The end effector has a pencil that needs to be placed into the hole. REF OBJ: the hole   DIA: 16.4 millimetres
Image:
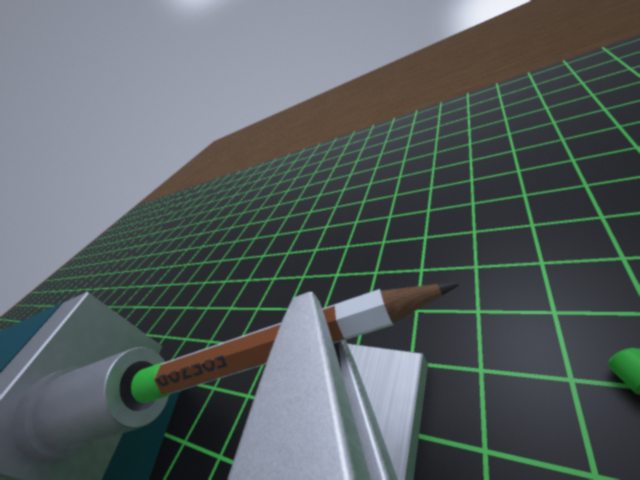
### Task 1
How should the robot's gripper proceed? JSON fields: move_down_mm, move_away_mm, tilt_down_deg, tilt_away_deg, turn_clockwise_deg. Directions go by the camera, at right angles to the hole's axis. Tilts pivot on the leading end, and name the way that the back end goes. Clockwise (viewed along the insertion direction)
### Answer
{"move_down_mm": -0.5, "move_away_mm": 1.5, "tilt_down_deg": -1, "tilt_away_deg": 0, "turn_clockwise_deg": 0}

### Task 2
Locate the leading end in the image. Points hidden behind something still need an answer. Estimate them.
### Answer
[143, 386]

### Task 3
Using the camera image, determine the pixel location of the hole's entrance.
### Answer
[141, 385]

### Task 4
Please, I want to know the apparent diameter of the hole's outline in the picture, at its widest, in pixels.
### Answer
51

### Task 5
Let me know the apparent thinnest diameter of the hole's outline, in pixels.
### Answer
40

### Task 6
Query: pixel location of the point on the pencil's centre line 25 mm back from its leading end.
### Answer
[201, 367]

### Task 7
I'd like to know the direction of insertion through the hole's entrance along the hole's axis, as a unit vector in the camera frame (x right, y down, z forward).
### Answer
[-0.90, 0.37, 0.22]

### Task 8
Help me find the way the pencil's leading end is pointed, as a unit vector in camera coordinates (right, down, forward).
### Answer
[-0.90, 0.36, 0.23]

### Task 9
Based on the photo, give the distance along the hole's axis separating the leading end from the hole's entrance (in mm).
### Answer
2.5

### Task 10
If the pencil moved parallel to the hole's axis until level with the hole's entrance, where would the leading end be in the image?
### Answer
[138, 387]

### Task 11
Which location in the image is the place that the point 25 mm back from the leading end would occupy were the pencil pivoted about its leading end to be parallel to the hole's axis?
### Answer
[201, 366]
